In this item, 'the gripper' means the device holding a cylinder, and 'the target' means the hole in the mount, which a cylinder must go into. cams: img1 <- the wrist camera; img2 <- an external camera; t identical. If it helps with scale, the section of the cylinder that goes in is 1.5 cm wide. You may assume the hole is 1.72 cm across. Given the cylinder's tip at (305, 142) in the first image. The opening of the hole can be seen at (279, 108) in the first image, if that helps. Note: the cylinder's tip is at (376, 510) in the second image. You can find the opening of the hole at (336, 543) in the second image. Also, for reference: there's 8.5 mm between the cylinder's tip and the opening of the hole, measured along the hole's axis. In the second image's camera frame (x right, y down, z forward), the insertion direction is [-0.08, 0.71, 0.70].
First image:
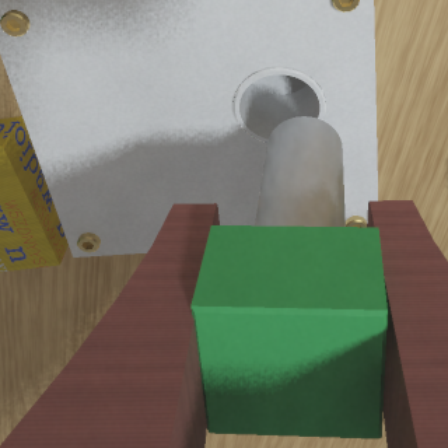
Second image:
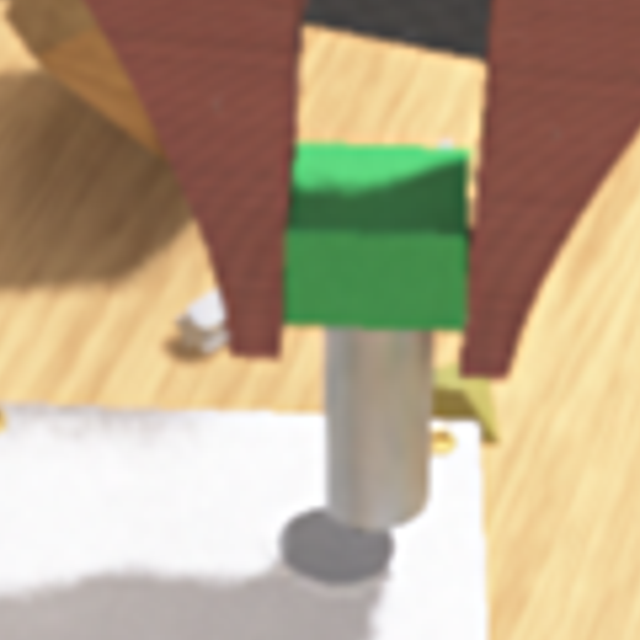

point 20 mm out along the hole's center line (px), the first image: (277, 172)
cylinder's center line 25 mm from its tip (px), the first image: (300, 230)
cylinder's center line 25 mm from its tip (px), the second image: (378, 357)
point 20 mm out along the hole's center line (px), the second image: (344, 431)
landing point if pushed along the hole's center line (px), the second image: (372, 558)
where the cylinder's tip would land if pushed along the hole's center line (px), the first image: (304, 117)
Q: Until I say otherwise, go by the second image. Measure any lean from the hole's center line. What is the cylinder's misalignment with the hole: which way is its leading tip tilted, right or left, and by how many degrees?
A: Right, 3 degrees
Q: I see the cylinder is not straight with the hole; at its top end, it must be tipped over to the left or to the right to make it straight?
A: It must be tipped to the right.
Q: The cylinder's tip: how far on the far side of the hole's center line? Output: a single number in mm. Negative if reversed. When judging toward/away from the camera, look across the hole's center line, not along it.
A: -2.5
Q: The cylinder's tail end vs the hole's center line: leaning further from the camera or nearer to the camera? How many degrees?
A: further, 4°
